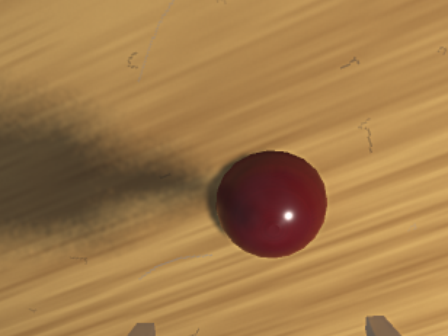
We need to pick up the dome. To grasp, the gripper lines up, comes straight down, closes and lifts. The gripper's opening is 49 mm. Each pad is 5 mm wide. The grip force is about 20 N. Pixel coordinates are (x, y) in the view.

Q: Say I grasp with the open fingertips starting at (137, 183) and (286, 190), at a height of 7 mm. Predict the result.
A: A finger hits the dome on the way in.
